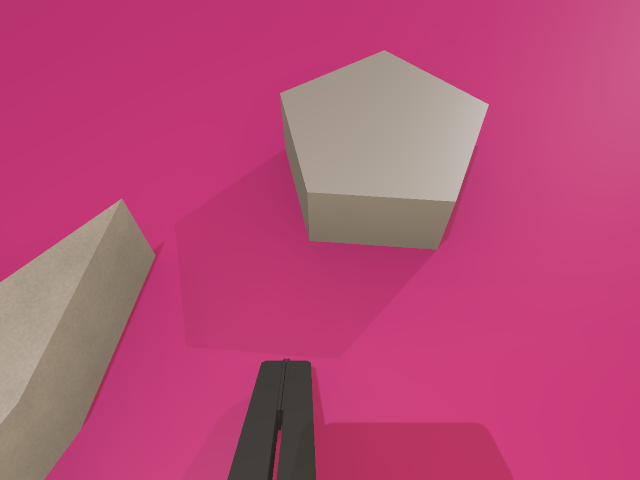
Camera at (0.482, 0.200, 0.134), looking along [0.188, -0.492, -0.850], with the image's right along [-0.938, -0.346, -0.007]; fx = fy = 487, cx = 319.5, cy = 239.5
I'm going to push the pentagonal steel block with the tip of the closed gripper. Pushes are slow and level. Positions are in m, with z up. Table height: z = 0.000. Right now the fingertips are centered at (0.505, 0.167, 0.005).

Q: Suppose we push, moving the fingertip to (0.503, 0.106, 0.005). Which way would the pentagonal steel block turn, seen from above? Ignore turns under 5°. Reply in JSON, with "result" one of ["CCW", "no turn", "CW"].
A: {"result": "no turn"}

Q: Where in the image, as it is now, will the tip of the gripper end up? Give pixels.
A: (363, 199)
